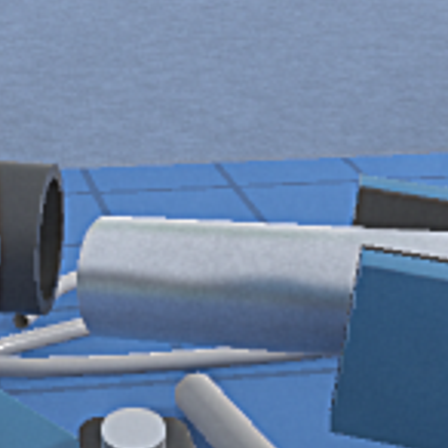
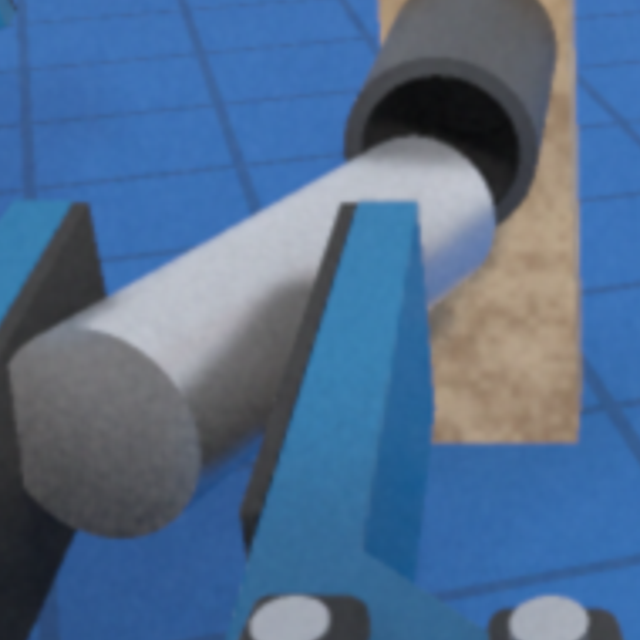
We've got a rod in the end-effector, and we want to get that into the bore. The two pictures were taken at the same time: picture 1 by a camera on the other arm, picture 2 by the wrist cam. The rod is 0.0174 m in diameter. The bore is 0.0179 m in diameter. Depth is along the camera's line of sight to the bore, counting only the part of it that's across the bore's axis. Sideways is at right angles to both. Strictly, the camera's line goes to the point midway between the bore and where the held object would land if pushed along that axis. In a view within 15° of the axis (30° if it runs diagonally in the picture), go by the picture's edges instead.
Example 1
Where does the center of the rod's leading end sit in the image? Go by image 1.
(103, 276)
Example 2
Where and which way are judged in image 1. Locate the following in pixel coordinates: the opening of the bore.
(50, 239)
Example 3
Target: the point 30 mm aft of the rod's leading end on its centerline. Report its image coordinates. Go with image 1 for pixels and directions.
(303, 289)
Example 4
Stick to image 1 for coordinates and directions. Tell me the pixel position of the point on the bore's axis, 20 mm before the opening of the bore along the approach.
(188, 248)
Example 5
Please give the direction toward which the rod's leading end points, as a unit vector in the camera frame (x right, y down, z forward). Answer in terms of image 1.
[-0.91, -0.03, 0.41]
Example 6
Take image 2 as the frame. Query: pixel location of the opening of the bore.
(441, 151)
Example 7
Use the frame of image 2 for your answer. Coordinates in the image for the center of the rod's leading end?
(419, 214)
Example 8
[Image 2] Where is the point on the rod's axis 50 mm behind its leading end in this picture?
(187, 373)
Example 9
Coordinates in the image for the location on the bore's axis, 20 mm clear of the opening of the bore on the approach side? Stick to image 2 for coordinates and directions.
(418, 218)
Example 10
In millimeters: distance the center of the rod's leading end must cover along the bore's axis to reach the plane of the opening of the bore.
8 mm
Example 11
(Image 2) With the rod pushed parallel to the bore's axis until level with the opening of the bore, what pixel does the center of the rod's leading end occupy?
(428, 188)
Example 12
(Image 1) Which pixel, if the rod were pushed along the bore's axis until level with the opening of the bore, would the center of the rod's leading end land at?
(48, 272)
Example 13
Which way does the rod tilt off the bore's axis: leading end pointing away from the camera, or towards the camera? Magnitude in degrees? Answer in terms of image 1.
away, 16°
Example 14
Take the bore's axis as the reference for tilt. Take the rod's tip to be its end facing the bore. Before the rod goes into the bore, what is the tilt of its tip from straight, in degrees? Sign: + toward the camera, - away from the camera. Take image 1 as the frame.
-16°
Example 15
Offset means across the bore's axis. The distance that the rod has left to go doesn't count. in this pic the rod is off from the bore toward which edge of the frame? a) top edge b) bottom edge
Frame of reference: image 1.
b
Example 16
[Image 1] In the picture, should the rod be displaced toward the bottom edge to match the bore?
No
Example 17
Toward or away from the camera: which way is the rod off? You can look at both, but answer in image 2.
Away from the camera
